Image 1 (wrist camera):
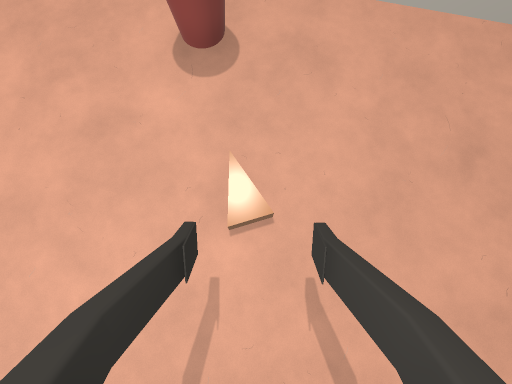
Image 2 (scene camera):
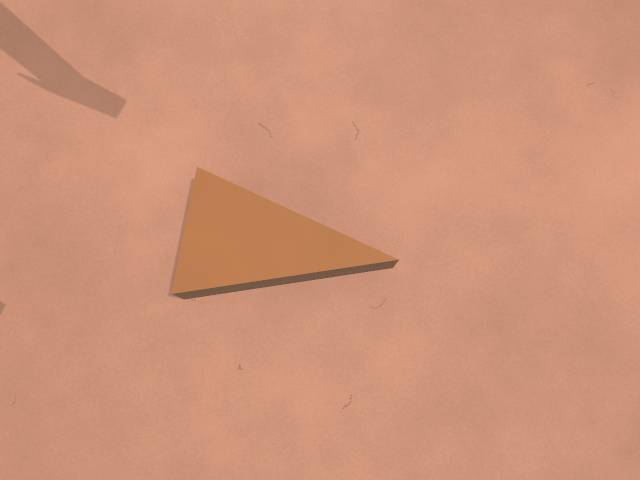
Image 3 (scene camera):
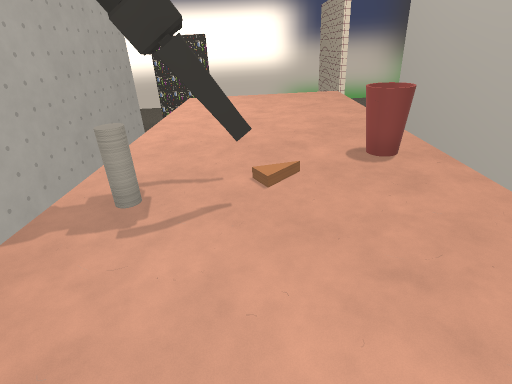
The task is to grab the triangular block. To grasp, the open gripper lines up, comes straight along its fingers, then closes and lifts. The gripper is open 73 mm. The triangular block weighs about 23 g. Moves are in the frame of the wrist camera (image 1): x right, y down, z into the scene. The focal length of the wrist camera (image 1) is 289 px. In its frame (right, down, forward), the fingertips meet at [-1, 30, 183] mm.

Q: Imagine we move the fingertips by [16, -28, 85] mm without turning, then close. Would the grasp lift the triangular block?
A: No

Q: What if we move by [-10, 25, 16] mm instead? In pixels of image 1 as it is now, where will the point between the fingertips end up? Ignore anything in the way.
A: [240, 271]

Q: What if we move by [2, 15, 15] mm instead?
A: [257, 256]
